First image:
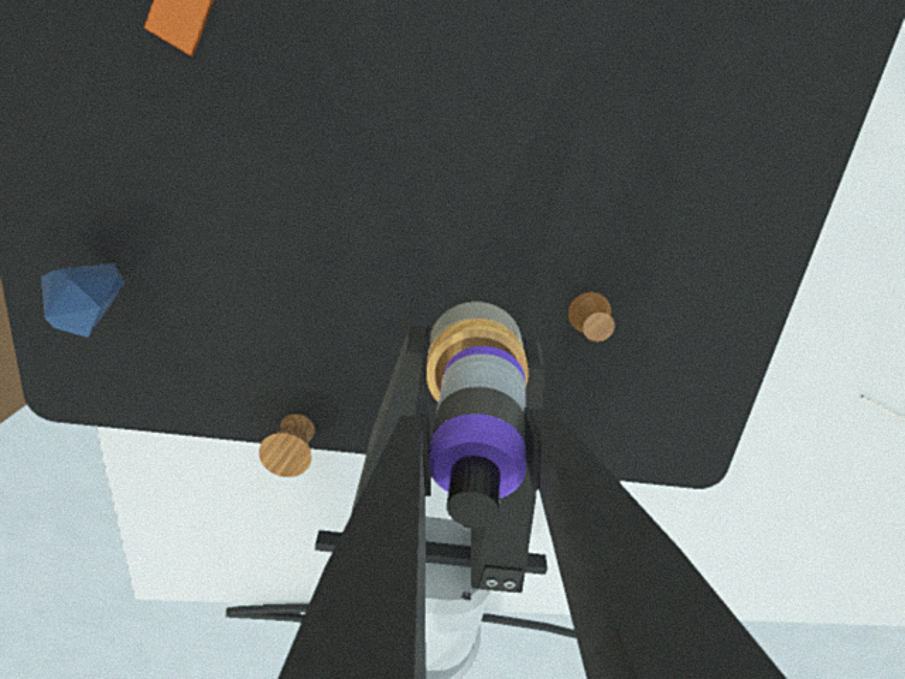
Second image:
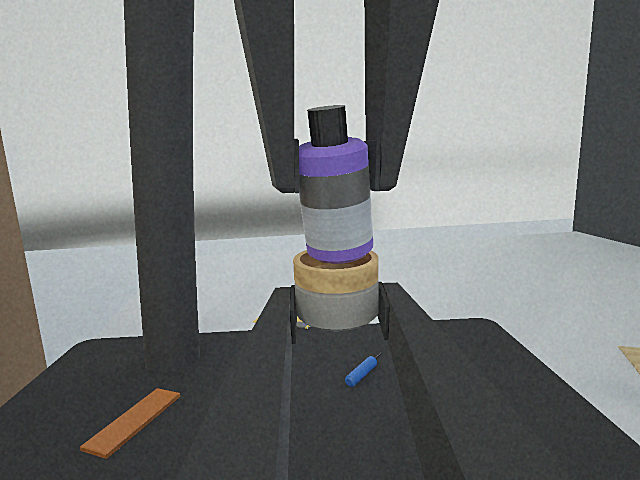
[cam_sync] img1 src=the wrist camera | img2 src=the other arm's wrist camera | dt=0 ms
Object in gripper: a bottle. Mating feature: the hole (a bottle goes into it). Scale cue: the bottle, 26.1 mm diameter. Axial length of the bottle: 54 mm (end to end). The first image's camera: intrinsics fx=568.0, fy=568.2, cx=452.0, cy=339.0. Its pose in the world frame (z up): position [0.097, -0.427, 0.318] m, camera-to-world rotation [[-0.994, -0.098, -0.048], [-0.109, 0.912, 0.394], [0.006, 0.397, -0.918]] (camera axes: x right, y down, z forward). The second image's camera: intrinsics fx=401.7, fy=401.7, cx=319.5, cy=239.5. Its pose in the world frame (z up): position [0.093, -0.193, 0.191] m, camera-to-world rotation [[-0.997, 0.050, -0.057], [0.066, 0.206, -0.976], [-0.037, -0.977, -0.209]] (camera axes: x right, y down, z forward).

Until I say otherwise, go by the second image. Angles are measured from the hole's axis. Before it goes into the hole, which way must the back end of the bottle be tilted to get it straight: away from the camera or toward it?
The back end must be tilted 8° away from the camera.
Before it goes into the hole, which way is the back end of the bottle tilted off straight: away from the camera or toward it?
The back end is tilted 8° toward the camera.
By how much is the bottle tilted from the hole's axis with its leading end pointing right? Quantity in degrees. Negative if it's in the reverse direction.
4
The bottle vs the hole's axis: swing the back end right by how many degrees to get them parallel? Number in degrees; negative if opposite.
4
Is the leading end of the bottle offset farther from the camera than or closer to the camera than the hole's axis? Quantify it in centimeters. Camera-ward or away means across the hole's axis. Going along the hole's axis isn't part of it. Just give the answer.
Farther, 0.14 cm
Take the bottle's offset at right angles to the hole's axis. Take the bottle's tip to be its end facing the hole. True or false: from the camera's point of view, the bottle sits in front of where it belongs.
False
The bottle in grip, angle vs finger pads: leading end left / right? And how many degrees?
Right, 9°
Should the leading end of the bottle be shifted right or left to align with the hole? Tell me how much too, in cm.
Left, 0.20 cm
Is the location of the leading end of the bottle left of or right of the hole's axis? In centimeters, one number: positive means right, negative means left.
0.20
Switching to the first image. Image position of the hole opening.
[477, 375]
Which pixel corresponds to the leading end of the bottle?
[484, 376]
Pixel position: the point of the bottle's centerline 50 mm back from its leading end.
[473, 497]
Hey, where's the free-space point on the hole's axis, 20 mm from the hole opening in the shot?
[479, 409]
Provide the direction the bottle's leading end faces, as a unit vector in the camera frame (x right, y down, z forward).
[0.10, -0.55, 0.83]
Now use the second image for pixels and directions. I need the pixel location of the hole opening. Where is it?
[335, 257]
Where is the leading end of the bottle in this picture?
[340, 250]
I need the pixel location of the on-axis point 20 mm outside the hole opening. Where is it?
[334, 206]
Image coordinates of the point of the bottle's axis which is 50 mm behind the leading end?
[327, 119]
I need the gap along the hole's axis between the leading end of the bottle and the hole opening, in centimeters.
0.21 cm
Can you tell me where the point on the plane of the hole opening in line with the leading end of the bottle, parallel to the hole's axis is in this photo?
[340, 256]
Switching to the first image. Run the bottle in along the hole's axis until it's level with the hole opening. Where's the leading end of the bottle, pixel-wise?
[484, 372]
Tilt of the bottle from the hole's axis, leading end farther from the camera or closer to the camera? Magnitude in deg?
Closer, 7°
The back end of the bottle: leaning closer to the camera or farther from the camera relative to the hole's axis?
Farther
